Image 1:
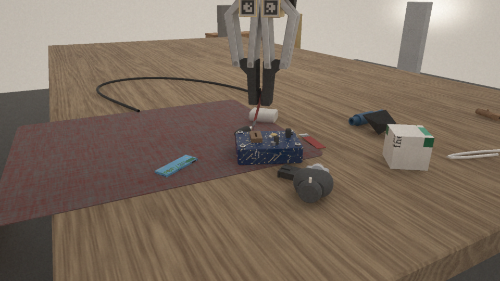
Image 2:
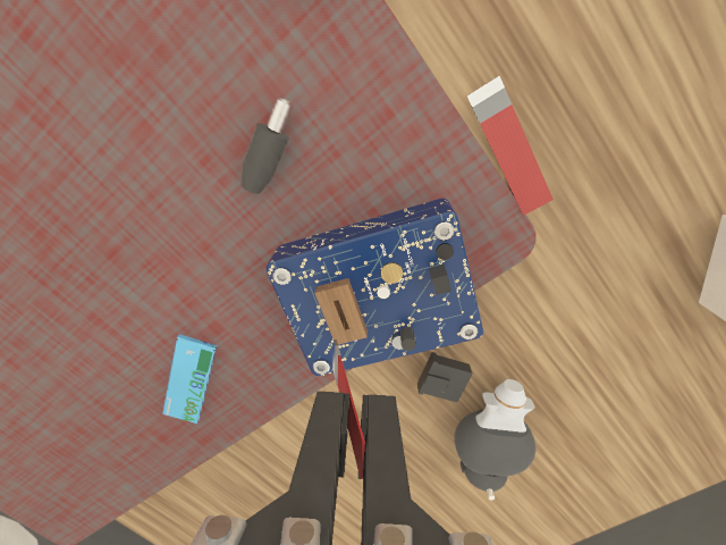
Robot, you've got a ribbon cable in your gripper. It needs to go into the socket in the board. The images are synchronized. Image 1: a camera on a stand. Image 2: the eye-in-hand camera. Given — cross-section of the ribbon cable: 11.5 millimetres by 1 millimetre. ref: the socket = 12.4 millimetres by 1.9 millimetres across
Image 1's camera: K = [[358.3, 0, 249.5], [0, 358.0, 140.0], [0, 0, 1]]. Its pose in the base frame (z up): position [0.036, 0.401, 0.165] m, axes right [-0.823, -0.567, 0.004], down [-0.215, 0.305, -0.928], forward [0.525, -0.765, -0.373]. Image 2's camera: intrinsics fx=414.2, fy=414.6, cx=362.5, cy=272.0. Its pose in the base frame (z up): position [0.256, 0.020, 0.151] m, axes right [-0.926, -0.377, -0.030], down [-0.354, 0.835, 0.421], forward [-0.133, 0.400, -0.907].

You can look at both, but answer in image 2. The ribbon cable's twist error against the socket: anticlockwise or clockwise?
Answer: The twist error is clockwise.
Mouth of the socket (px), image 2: x=341, y=315

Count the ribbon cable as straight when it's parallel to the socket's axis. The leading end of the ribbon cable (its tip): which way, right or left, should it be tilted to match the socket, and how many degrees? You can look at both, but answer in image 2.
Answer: Right, 13°

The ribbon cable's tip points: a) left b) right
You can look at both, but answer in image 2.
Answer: a

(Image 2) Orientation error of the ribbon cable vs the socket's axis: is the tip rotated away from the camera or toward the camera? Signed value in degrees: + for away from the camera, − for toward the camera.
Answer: 6
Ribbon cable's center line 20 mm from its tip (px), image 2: x=343, y=389

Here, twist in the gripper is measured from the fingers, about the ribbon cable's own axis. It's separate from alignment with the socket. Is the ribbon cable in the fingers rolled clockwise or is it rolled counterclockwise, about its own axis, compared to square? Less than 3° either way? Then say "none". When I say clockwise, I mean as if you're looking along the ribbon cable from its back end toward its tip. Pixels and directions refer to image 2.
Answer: none
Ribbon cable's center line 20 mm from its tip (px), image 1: x=257, y=111
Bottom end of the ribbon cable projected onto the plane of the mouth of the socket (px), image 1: x=252, y=137
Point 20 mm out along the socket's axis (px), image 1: x=256, y=117
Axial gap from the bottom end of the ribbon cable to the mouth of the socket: 10 mm
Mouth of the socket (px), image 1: x=255, y=134

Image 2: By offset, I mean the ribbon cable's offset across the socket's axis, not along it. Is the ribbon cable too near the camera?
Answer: No

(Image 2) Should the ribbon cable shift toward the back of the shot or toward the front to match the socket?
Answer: Toward the front
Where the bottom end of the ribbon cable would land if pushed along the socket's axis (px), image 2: x=337, y=337
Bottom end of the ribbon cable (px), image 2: x=334, y=354
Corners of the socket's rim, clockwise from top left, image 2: x=333, y=301, x=338, y=300, x=349, y=329, x=344, y=330
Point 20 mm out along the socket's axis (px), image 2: x=336, y=348
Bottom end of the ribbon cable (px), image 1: x=252, y=128

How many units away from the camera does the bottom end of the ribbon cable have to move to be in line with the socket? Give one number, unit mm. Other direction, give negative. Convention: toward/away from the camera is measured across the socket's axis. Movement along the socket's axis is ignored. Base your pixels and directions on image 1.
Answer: 9

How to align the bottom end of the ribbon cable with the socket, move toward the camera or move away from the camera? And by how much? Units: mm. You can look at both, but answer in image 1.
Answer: 9 mm away

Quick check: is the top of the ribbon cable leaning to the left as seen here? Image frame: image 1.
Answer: No.

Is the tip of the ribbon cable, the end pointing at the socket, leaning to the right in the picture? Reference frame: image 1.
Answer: No
